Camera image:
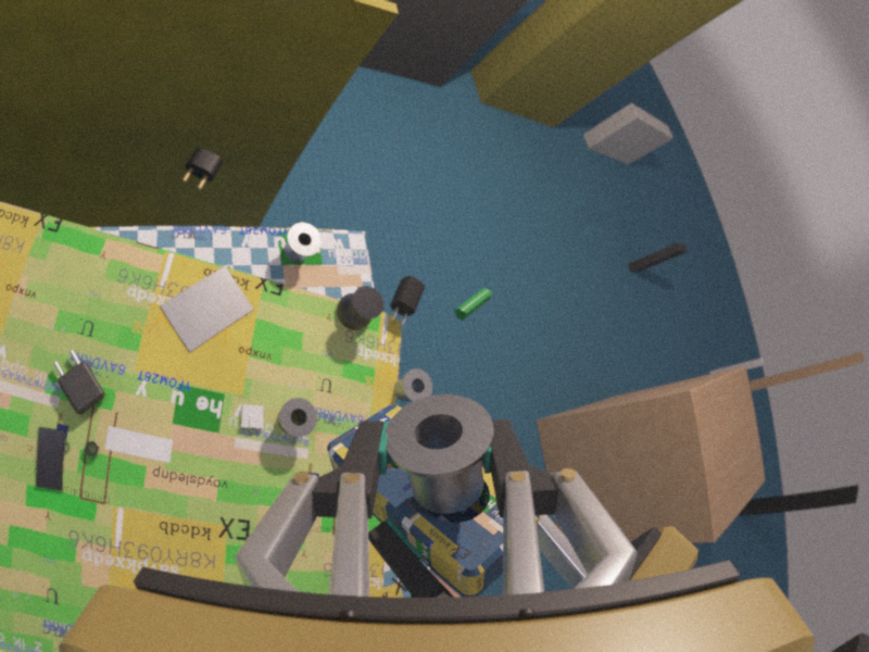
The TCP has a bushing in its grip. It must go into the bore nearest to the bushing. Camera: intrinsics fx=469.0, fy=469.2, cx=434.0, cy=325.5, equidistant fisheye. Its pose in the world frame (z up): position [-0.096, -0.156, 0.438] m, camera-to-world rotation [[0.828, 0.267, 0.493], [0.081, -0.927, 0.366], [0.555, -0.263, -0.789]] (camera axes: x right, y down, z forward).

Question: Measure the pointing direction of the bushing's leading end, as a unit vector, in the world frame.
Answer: [0.59, -0.56, -0.58]

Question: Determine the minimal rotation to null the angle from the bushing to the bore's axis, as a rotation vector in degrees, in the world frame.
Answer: [1, 4, -2]

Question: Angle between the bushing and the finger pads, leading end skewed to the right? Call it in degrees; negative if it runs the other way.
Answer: 7

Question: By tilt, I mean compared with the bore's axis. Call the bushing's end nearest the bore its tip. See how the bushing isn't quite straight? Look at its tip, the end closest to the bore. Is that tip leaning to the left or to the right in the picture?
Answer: Right

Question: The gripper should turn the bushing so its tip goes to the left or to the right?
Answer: So the tip goes to the left.

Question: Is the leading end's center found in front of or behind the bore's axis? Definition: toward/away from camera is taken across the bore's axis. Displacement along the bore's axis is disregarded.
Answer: In front

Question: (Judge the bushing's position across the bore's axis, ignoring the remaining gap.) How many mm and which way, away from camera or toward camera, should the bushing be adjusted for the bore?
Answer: 3.6 mm away from the camera.
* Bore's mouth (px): (455, 494)
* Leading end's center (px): (447, 483)
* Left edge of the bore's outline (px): (421, 495)
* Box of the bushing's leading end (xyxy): [412, 456, 483, 513]
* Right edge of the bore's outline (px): (489, 492)
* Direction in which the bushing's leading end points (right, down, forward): [0.12, 0.83, 0.55]
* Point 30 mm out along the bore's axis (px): (454, 446)

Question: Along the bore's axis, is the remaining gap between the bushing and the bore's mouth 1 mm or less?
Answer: No
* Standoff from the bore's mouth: 12.1 mm
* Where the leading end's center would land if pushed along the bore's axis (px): (448, 501)
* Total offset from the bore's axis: 4.7 mm
